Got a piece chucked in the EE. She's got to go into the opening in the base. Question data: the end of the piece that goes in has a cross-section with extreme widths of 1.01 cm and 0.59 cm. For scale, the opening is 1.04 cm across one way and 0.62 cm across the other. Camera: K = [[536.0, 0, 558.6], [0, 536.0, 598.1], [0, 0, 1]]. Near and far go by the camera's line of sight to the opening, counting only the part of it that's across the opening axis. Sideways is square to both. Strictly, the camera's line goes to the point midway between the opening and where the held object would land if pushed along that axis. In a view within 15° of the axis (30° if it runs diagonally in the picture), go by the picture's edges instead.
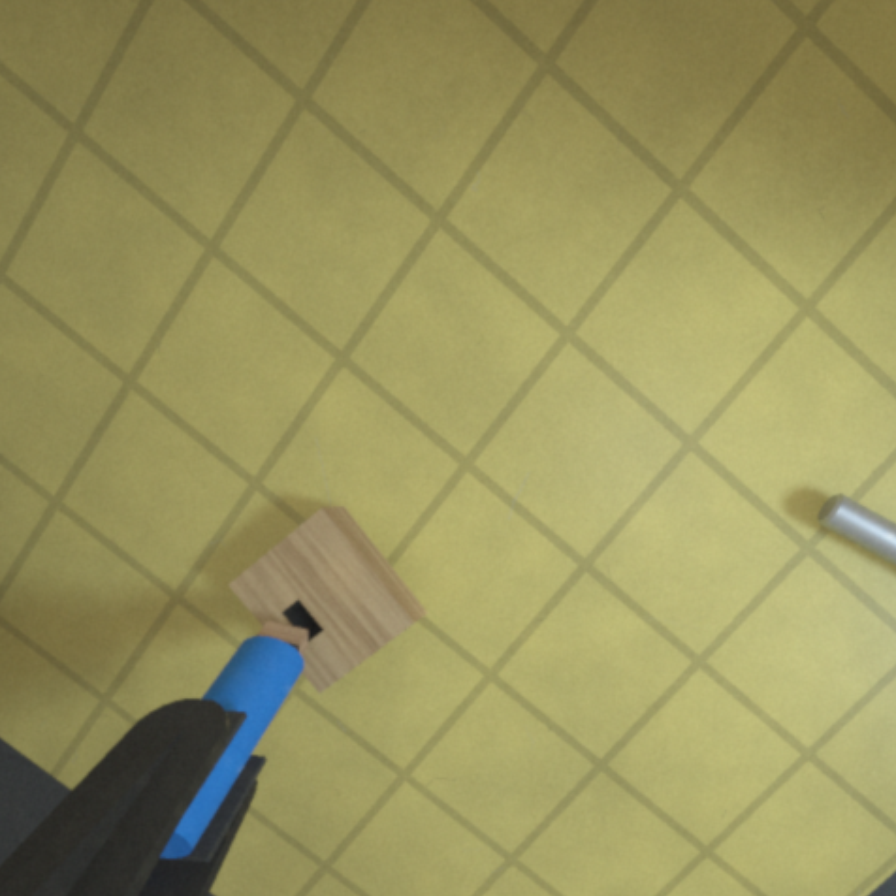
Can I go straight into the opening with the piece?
Not yet. Swing the piece's back end 25 degrees toward the top of the picture and 11 degrees nearer to the camera, pivoting on its tip. Turn it 36 degrees clockwise, as seen from its back end. Move the piece 1 mm toward the top of the picture and 3 mm nearer to the camera. Then guide it straight in.
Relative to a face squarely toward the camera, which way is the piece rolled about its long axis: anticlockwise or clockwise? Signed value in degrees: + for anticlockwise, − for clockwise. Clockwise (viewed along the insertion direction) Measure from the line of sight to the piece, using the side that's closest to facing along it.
23
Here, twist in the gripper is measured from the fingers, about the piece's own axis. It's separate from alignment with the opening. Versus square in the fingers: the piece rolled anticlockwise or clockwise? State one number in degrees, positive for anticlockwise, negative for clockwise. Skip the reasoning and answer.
-12
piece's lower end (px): (288, 633)
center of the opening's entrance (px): (302, 621)
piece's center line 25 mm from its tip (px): (238, 707)
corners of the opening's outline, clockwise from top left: (281, 612), (298, 598), (324, 630), (306, 643)
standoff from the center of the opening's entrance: 4 mm
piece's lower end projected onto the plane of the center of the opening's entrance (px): (296, 629)
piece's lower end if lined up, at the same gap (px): (295, 624)
